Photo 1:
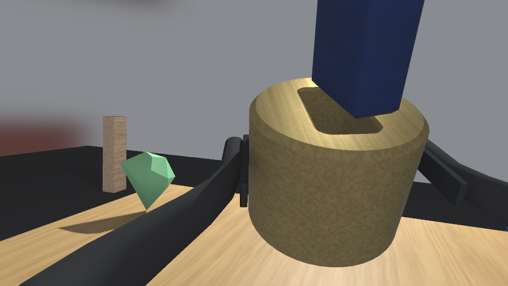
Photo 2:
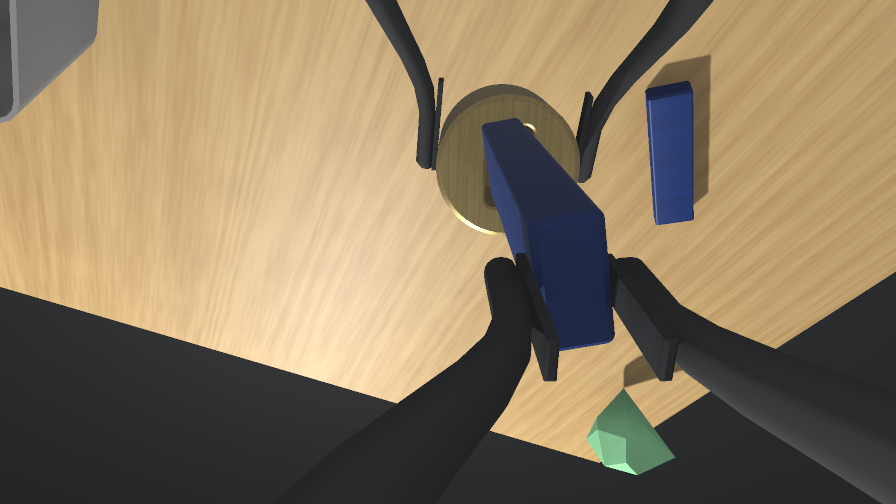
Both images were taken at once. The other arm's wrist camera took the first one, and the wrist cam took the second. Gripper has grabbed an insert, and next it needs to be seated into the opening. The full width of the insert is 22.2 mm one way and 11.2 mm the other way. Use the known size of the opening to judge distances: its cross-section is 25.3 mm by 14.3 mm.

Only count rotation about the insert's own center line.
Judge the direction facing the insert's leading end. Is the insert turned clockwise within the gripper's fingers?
Yes
